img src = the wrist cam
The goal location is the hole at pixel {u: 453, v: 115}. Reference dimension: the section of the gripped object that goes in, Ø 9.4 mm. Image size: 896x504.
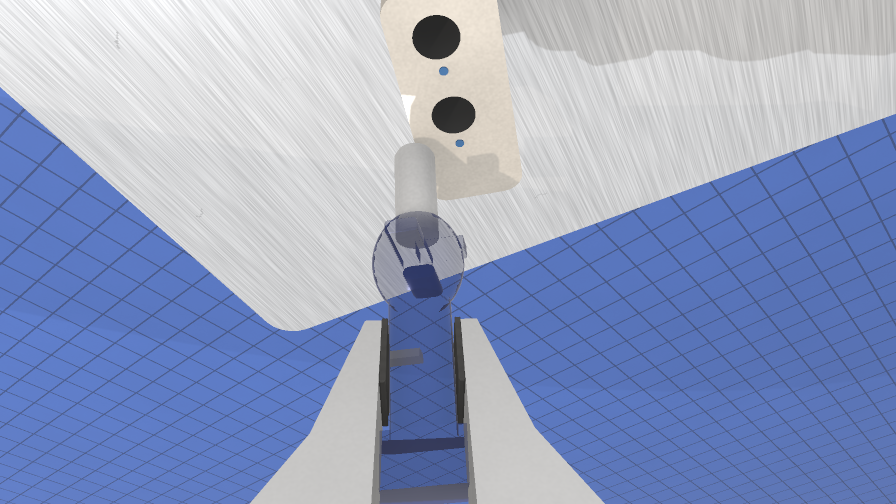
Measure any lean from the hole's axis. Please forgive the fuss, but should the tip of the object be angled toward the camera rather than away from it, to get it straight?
No

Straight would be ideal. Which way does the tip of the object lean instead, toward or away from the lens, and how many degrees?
Toward the lens, 15°

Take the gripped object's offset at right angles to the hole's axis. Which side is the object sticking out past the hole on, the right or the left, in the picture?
left

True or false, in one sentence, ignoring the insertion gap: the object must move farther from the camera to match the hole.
False, it must not move farther from the camera.

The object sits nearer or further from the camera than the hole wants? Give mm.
Further, 8 mm.
